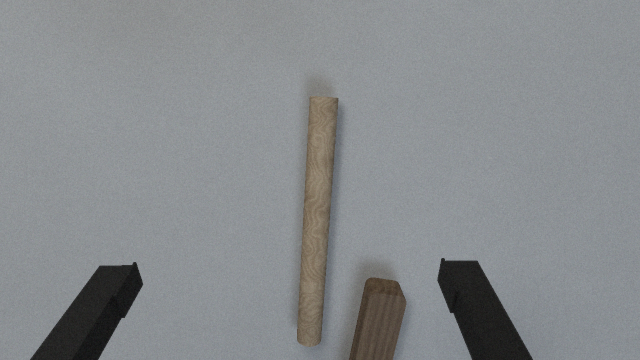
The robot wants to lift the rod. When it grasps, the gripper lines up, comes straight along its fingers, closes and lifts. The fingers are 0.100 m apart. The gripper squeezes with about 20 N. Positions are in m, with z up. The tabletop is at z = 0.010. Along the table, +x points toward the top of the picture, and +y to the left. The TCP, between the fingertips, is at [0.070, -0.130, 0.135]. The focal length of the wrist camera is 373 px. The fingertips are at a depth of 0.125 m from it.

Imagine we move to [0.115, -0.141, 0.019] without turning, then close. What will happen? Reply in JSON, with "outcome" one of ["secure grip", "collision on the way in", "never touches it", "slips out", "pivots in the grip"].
{"outcome": "secure grip"}

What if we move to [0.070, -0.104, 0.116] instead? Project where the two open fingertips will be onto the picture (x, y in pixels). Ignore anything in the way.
[96, 248] and [356, 245]

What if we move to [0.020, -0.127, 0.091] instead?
[189, 322] and [396, 319]
